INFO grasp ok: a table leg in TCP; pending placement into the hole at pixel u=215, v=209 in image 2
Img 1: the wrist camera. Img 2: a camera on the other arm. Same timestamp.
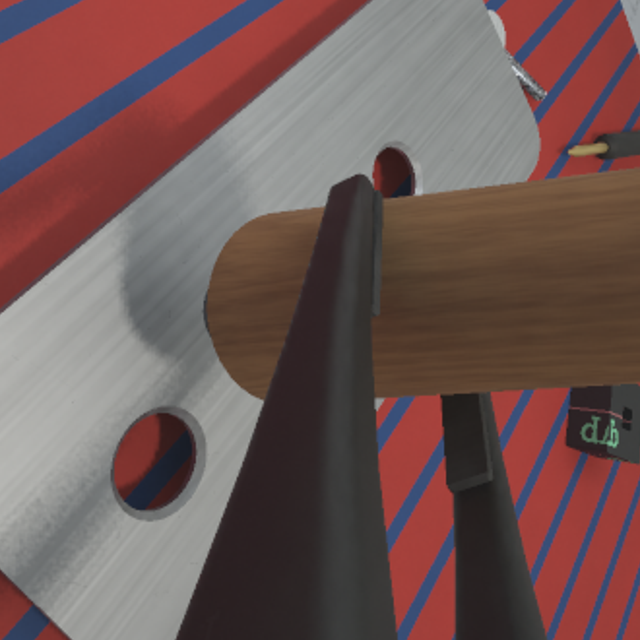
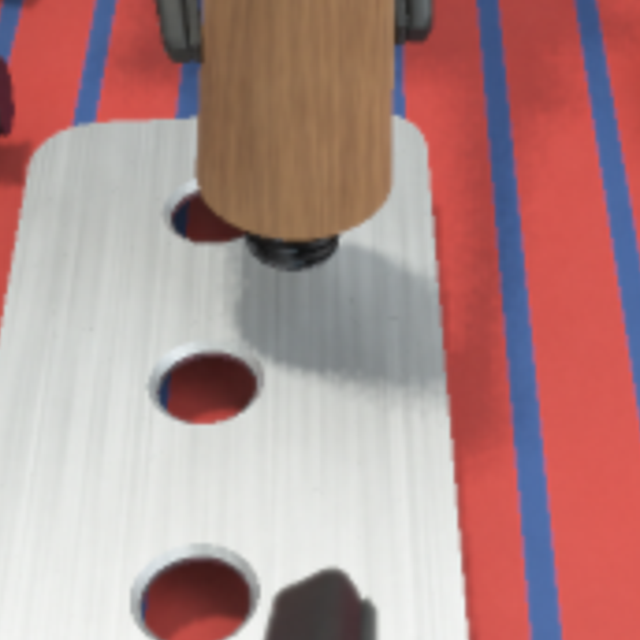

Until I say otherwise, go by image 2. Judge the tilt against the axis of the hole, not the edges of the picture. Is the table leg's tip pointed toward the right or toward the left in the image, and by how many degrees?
Toward the left, 5°
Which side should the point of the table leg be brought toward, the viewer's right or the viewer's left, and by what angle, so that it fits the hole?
The viewer's right, 5°
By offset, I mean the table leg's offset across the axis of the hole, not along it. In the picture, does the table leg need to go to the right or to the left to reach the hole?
It needs to go to the left.
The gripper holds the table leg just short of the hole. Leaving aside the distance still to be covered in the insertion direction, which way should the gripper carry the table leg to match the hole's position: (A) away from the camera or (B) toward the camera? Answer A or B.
A
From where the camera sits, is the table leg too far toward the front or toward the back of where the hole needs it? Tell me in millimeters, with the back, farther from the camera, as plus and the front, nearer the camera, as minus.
-24.5 mm
